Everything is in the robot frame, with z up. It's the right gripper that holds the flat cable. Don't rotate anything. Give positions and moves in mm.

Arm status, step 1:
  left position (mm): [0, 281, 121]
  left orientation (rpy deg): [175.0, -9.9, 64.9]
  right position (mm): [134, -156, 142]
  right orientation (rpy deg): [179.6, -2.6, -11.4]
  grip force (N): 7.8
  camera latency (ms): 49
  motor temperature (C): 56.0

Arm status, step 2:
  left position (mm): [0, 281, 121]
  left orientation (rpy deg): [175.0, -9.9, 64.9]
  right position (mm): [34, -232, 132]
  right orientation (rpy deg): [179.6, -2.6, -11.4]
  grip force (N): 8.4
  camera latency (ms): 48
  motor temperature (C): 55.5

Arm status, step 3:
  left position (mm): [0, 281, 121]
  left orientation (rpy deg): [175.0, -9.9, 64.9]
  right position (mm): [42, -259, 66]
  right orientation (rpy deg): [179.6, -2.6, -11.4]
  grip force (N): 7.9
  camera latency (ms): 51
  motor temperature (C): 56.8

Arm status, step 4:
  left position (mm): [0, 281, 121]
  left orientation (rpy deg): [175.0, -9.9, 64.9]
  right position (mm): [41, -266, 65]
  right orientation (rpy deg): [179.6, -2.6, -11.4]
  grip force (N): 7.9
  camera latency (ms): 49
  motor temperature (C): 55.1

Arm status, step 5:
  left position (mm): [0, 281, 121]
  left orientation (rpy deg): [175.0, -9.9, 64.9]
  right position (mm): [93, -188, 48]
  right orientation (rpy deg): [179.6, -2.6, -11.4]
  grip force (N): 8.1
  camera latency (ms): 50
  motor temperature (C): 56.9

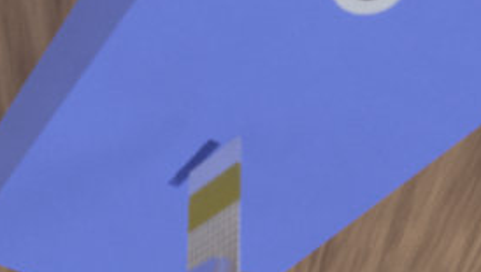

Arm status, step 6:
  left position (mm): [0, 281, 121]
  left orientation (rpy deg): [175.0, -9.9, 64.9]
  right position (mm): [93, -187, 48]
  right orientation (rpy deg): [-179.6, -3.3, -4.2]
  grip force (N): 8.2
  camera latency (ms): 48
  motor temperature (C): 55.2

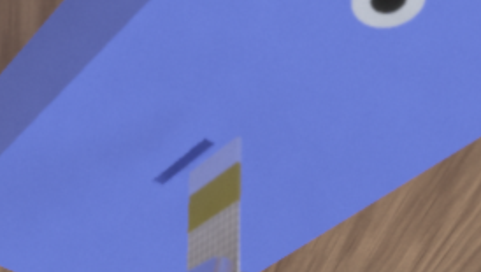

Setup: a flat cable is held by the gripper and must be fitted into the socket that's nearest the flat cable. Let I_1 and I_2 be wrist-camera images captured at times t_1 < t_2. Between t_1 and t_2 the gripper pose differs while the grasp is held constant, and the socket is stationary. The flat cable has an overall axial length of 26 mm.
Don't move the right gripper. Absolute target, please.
[93, -187, 48]

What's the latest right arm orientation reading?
[-179.6, -3.3, -4.2]

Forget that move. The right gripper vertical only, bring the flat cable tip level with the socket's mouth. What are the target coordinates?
[93, -187, 41]
